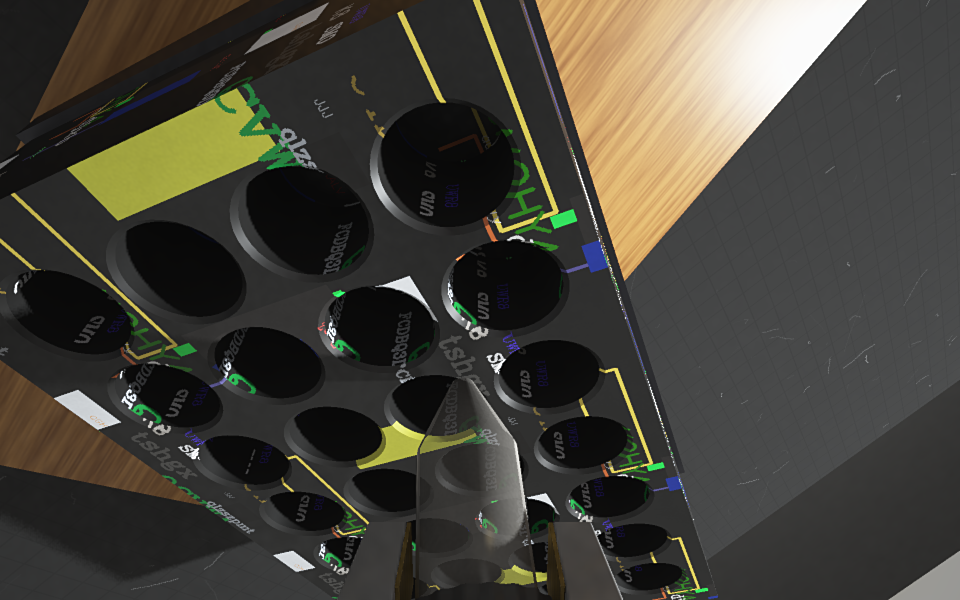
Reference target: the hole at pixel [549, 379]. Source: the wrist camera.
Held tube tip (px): (462, 385)
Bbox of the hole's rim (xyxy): [498, 343, 600, 411]
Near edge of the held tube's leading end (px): (461, 377)
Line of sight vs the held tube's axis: 49°
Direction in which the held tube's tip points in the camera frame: [-0.07, -0.65, 0.76]
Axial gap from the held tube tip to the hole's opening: 3 mm
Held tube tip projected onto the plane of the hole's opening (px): (462, 375)
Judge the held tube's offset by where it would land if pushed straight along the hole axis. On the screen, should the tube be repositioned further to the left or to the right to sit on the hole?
It should be repositioned further to the right.
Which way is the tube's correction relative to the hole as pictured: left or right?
Right
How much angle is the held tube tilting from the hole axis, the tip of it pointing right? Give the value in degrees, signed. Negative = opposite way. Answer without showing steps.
-4
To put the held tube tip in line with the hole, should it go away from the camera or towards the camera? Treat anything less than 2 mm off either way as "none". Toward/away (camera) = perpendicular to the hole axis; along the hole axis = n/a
Away
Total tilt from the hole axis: 4°
